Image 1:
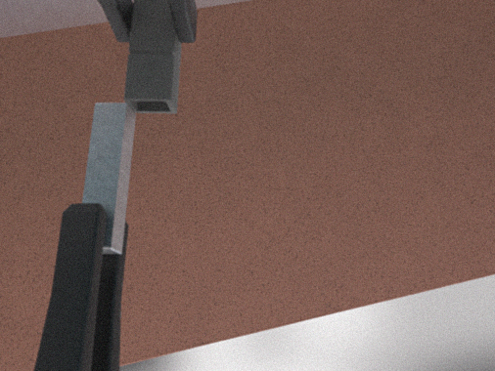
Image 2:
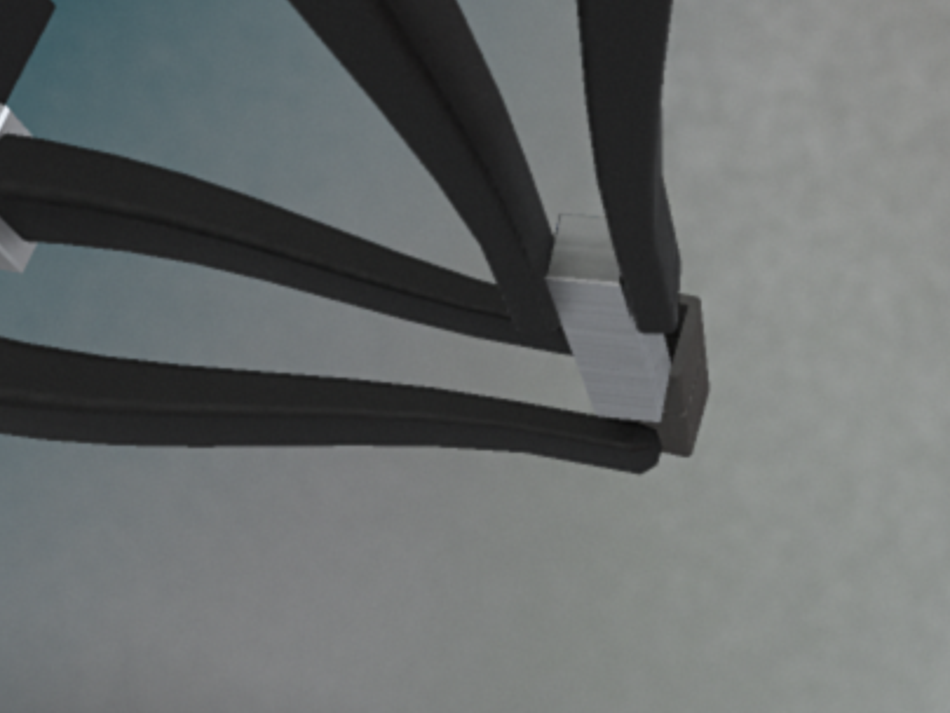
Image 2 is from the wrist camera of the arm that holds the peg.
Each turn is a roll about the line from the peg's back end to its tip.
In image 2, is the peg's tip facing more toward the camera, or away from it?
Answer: Away
